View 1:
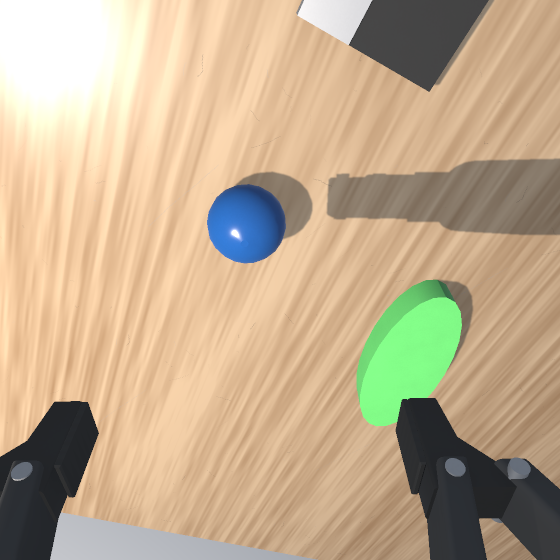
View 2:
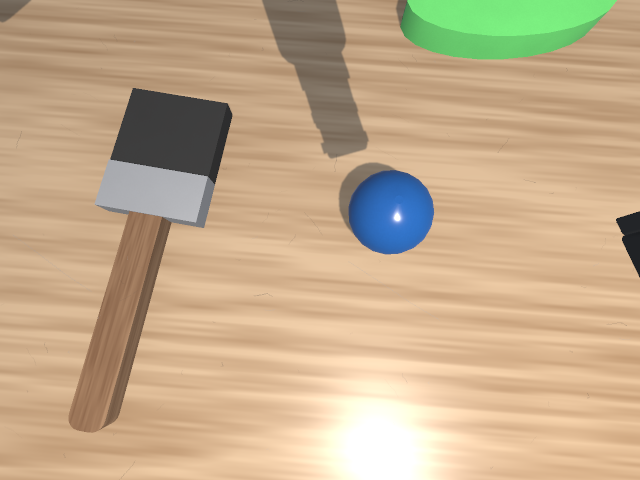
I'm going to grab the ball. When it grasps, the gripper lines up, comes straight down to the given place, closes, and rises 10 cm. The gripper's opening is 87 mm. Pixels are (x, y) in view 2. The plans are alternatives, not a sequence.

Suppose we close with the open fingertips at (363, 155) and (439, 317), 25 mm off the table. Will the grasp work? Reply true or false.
true

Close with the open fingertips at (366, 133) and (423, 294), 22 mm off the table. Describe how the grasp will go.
It's held firmly, and lifts cleanly.

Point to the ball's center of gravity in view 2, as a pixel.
(390, 212)

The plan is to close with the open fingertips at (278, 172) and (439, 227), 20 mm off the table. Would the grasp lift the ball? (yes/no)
yes

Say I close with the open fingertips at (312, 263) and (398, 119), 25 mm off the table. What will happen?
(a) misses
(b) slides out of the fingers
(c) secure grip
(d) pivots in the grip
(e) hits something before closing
b

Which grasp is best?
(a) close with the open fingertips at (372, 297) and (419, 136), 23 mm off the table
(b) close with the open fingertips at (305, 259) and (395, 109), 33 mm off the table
(a)

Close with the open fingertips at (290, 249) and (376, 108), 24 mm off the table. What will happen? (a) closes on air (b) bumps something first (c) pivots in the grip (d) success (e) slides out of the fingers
a

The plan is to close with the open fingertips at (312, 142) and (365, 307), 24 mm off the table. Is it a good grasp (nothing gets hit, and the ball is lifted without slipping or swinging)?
No.

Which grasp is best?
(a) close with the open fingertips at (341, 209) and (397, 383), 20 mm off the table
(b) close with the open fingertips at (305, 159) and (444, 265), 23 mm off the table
(b)
